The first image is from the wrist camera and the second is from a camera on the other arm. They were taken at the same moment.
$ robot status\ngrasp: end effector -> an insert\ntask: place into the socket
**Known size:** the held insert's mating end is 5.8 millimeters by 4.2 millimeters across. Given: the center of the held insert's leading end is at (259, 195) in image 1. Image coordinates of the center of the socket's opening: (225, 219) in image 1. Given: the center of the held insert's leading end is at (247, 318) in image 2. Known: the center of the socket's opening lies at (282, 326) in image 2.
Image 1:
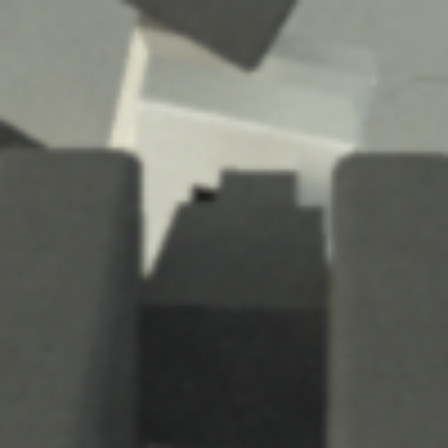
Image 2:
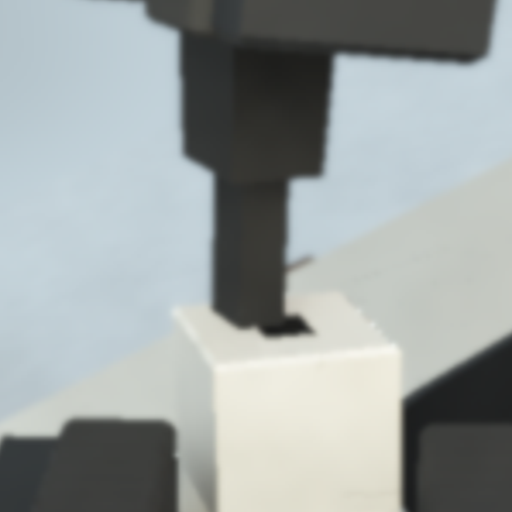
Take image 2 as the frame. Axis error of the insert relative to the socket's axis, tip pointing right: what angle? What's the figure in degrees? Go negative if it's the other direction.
-3

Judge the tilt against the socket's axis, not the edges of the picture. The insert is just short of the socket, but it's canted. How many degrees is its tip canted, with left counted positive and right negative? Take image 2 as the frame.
+3°

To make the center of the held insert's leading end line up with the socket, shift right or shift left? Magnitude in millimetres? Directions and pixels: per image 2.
2.9 mm right

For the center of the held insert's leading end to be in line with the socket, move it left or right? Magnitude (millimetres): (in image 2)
2.9 mm right

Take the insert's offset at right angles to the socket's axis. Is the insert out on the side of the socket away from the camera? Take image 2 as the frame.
Yes

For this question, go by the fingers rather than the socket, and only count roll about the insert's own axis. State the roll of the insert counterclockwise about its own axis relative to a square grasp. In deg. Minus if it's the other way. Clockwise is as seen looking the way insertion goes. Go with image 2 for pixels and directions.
-1

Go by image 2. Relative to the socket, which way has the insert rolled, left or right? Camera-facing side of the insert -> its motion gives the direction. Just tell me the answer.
Right

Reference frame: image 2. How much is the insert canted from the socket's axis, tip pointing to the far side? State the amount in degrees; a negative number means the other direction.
0
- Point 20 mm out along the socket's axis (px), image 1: (215, 310)
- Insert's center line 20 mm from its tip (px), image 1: (244, 296)
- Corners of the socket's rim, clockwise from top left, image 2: (248, 318), (298, 313), (317, 334), (265, 339)
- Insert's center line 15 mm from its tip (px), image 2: (252, 141)
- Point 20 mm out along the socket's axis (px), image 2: (277, 86)
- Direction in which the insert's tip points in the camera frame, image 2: [-0.05, 0.96, 0.28]
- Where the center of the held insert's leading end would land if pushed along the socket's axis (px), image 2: (247, 321)
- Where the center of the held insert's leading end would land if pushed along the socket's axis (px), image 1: (259, 193)
